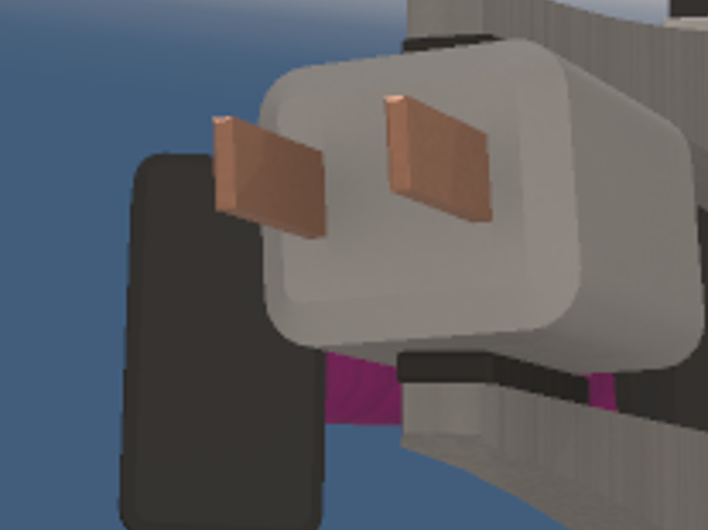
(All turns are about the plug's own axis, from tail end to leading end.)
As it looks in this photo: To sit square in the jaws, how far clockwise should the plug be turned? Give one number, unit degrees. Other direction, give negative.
4
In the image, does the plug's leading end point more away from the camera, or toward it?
Toward
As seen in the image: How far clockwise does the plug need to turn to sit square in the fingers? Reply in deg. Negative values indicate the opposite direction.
4
